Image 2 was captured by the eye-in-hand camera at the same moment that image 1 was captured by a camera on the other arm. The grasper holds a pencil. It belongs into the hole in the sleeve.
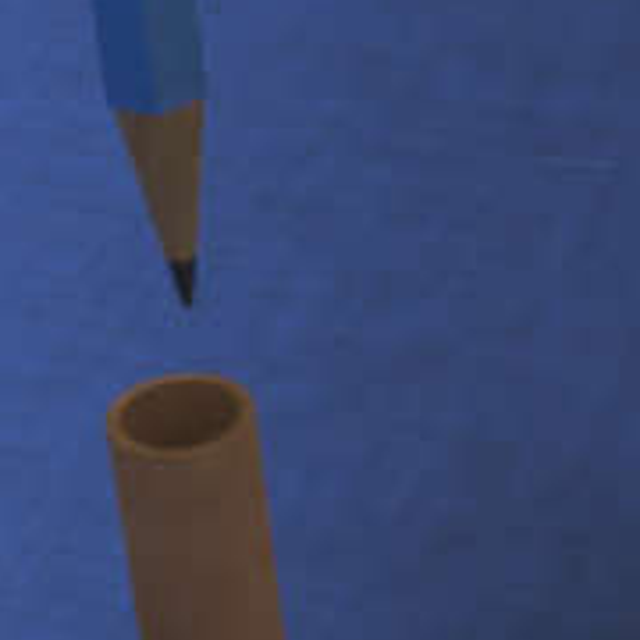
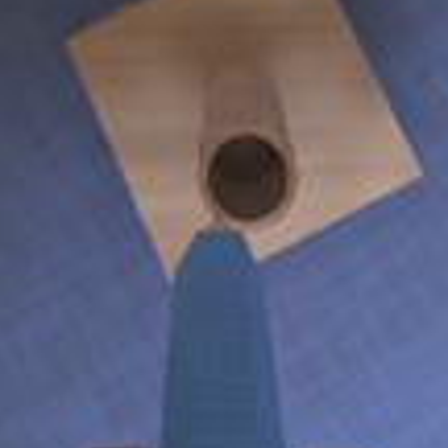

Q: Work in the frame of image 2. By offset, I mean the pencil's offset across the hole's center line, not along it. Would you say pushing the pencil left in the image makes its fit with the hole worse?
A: Yes
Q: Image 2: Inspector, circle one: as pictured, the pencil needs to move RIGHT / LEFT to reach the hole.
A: Right
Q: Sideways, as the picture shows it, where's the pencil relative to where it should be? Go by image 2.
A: Too far left
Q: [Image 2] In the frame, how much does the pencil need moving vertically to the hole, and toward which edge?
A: 3.3 mm, toward the top edge
